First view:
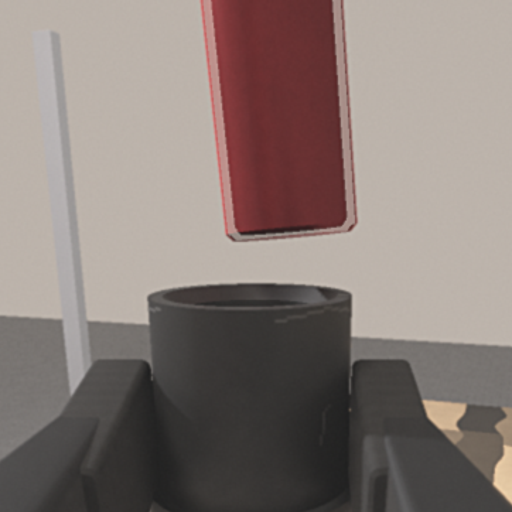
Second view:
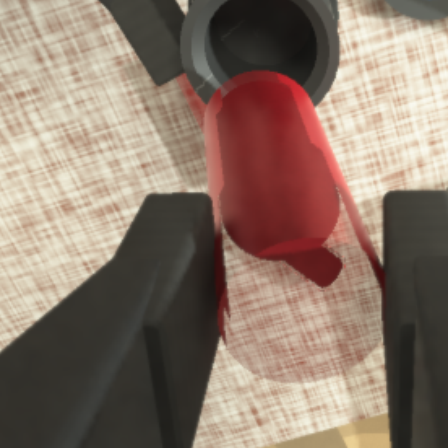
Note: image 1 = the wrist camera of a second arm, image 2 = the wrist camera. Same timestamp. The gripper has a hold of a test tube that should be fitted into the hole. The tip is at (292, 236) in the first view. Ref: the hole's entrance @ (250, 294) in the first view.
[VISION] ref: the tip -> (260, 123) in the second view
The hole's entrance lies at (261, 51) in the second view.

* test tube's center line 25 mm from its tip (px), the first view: (275, 40)
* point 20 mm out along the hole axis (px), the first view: (247, 128)
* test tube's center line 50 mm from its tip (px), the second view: (300, 288)
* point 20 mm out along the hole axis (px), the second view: (258, 88)
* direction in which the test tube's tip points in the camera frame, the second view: [-0.20, -0.49, 0.85]
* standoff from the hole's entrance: 6.9 mm
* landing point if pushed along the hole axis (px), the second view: (261, 109)
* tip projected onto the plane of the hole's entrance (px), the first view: (292, 286)
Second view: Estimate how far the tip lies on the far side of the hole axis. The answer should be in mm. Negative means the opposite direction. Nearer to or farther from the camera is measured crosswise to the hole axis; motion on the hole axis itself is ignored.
10.0
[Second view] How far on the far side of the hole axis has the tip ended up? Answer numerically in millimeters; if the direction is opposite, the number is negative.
10.0
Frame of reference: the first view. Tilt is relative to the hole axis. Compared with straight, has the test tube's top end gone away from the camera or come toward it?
Away
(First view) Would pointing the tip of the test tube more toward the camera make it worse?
Yes
